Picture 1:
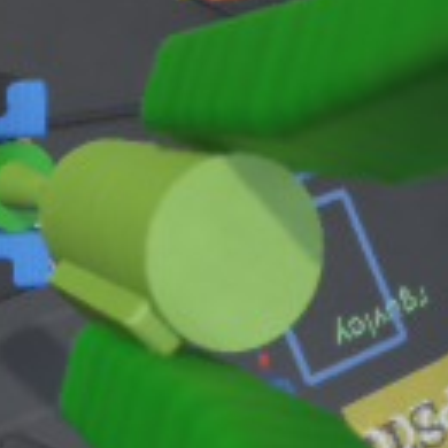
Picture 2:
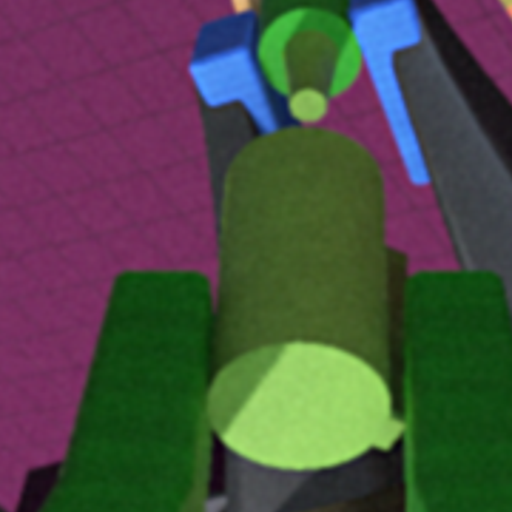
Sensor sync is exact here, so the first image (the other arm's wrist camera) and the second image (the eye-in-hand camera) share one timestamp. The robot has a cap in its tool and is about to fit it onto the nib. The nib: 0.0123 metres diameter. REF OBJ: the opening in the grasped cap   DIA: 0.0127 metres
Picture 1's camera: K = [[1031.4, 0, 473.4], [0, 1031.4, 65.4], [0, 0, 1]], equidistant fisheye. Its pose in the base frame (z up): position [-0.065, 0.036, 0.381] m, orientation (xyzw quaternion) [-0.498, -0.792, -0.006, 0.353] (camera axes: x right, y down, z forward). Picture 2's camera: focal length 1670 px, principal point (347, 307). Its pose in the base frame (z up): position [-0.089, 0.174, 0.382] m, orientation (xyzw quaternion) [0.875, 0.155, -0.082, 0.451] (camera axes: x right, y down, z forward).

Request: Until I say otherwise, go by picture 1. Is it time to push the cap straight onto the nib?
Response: No. Swing the cap's tail end 6.9° away from the camera, pivoting on its leading end. Then slide it straight on.
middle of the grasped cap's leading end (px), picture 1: (109, 215)
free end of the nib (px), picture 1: (50, 196)
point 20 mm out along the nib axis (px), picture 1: (131, 221)
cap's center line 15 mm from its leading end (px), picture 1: (167, 232)
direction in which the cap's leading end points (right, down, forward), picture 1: [-0.64, 0.02, 0.77]
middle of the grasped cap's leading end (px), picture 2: (305, 188)
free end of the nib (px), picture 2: (308, 105)
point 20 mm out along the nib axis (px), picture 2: (304, 213)
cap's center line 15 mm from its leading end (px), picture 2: (301, 295)
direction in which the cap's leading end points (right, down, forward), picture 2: [0.00, -0.69, 0.73]
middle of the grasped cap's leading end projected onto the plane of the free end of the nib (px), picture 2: (308, 106)
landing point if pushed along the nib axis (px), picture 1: (49, 196)
